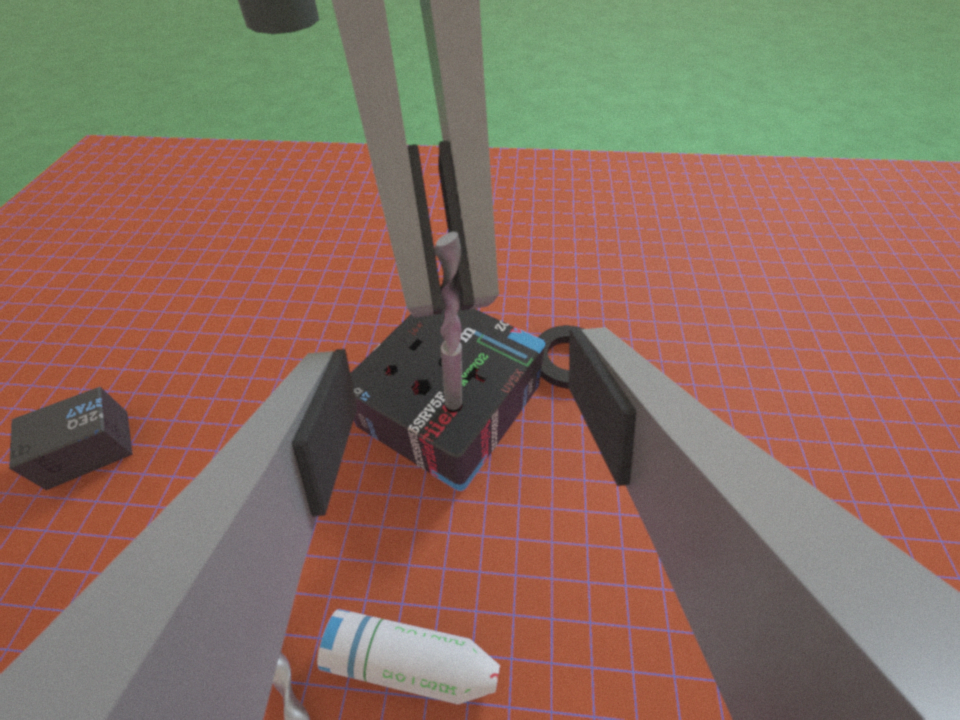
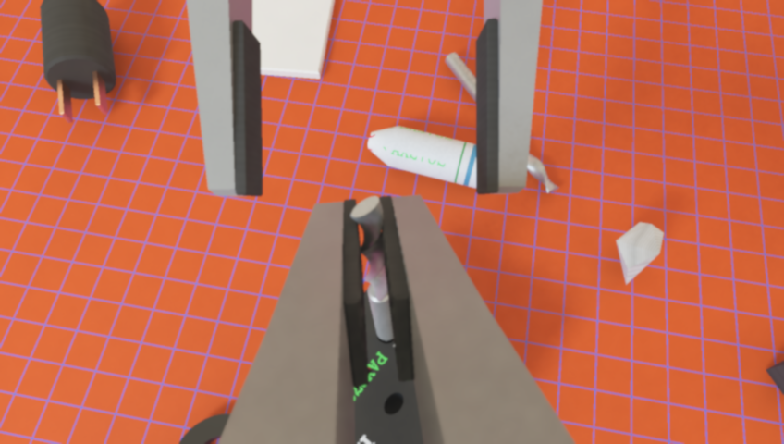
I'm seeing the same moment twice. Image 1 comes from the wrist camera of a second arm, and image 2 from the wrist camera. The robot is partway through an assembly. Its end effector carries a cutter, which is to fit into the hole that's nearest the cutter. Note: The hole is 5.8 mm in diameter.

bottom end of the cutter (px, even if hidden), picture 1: (453, 402)
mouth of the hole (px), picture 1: (453, 405)
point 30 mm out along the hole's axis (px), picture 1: (447, 345)
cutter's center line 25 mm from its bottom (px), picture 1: (451, 358)
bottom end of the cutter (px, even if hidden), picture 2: (386, 331)
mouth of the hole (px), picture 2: (387, 332)
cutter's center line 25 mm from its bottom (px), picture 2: (381, 299)
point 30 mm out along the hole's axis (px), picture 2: (385, 302)
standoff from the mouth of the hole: 1 mm
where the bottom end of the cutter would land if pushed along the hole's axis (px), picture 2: (386, 332)
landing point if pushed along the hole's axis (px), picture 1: (453, 405)
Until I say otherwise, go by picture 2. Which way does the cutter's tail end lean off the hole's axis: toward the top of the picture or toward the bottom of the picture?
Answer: up
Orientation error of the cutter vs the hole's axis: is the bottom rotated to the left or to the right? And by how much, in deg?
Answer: 2° right
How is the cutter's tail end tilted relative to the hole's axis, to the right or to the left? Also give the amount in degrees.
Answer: 2° left
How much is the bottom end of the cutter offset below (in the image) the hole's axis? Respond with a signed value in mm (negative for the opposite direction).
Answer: 0
